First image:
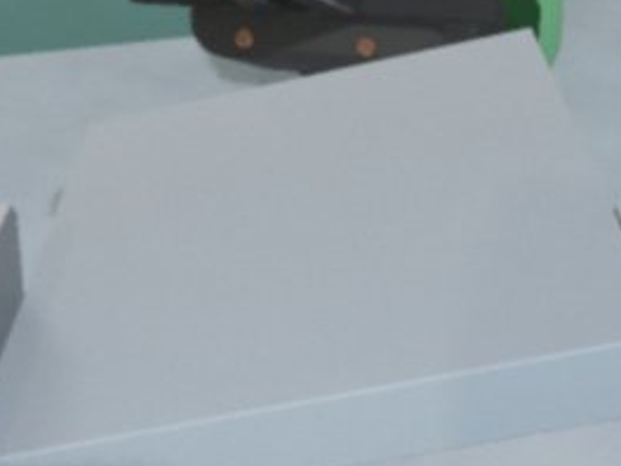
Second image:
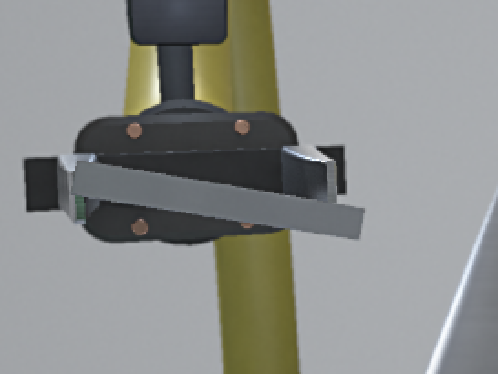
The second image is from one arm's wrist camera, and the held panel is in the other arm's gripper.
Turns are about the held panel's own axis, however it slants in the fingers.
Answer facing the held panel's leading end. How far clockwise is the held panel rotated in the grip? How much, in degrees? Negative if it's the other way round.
+13
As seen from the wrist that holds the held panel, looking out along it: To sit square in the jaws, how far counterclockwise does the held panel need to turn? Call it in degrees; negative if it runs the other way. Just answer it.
-13
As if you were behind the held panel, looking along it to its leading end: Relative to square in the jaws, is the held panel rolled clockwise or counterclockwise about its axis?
Counterclockwise
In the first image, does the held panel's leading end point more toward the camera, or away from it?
Away
